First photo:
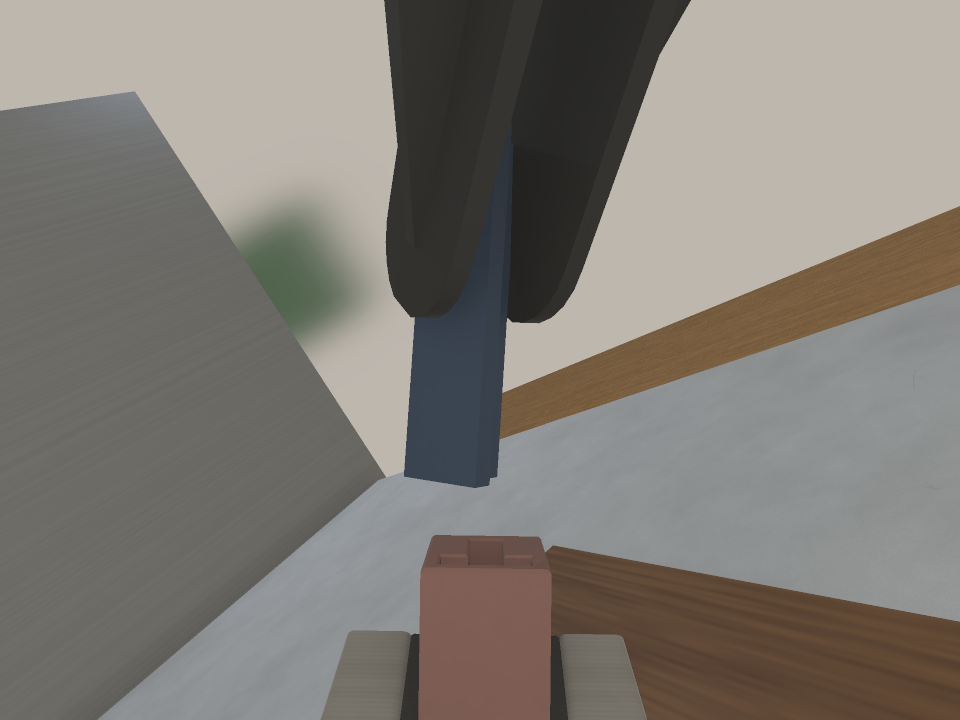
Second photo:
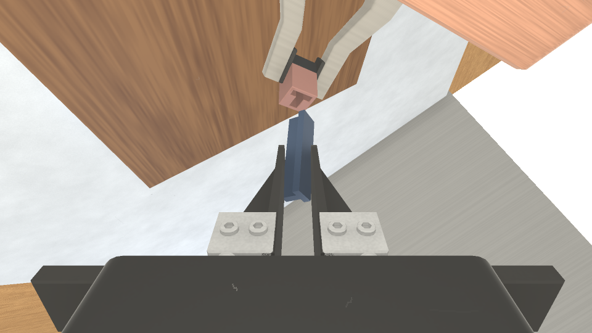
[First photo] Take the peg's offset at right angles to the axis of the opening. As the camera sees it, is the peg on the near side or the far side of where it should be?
the far side
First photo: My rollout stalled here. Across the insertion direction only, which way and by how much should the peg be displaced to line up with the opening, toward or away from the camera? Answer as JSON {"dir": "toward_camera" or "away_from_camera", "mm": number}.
{"dir": "toward_camera", "mm": 3.1}
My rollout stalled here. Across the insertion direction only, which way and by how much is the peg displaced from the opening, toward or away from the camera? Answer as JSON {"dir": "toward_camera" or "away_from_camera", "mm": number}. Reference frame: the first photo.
{"dir": "away_from_camera", "mm": 3.1}
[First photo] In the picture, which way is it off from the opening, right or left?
left
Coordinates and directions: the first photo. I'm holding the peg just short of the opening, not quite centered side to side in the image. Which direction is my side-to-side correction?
Rightward.
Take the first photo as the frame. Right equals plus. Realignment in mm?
3.0 mm
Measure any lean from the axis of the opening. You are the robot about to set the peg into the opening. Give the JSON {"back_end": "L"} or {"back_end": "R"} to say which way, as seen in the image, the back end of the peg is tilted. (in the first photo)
{"back_end": "R"}
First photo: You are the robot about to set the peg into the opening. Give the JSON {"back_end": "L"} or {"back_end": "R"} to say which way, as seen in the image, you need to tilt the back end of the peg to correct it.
{"back_end": "L"}
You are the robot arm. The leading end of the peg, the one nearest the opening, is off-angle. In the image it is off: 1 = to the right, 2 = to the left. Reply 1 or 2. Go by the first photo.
2
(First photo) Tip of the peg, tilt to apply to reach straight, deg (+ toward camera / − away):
-2°
